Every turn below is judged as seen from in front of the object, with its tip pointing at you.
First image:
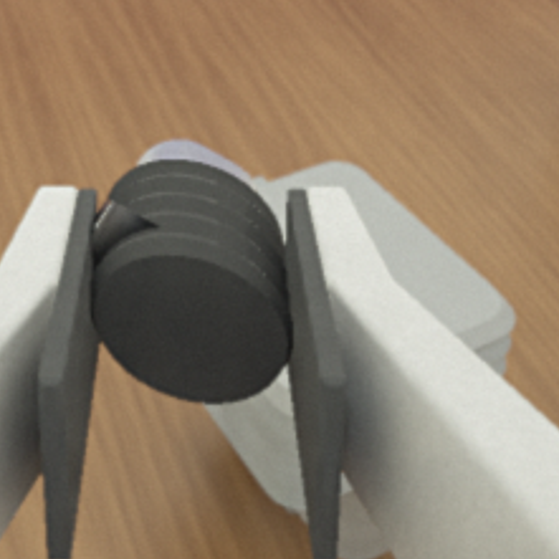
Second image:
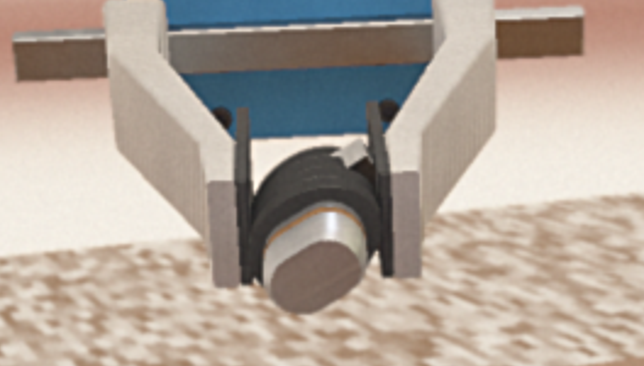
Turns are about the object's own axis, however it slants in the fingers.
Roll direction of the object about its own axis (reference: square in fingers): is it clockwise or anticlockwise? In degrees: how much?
31° anticlockwise

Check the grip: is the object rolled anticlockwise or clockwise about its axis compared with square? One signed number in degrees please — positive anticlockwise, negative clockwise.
31
